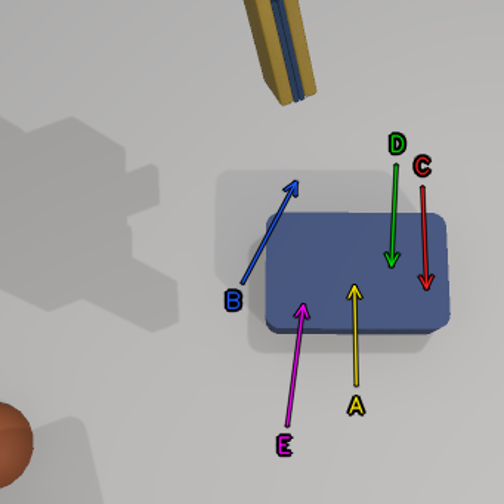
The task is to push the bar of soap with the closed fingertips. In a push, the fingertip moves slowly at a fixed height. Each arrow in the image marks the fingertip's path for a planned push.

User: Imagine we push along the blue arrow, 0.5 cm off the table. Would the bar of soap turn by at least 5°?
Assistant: Yes
